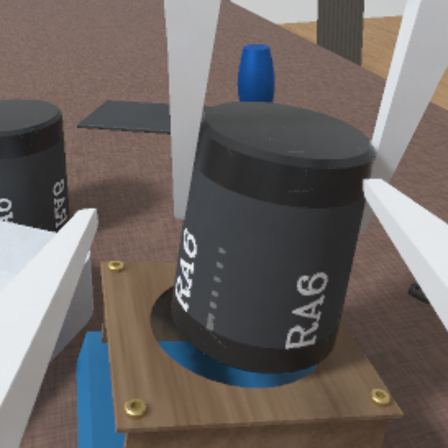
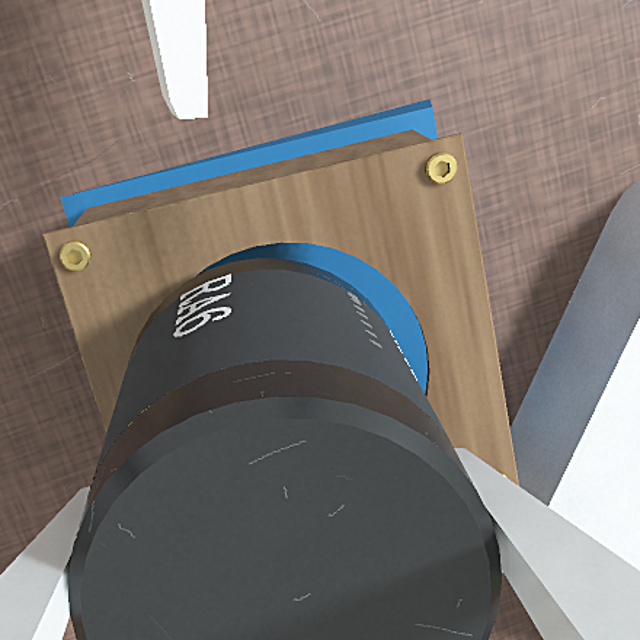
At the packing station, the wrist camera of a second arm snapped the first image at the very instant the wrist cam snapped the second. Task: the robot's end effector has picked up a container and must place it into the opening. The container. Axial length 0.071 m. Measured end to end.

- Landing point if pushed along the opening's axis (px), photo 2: (264, 383)
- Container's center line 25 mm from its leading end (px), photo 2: (270, 442)

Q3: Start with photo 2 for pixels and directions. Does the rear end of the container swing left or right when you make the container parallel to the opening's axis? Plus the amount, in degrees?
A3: 0 deg
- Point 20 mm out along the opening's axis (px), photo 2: (295, 422)
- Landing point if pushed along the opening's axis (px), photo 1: (251, 326)
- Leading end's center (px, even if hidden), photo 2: (264, 387)
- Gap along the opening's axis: 2.4 mm
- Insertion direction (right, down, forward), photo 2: [-0.03, -0.29, 0.96]
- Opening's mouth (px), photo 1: (237, 325)
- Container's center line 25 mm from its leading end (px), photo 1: (264, 255)

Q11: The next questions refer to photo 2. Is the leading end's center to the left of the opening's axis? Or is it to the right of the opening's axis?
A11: Left

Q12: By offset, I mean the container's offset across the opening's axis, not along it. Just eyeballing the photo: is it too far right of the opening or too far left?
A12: It's too far left.
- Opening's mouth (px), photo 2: (287, 380)
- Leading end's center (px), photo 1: (252, 319)

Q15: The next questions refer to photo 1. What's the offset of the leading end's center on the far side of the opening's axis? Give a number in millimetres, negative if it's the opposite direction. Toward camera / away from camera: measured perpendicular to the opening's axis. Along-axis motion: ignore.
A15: 1.2
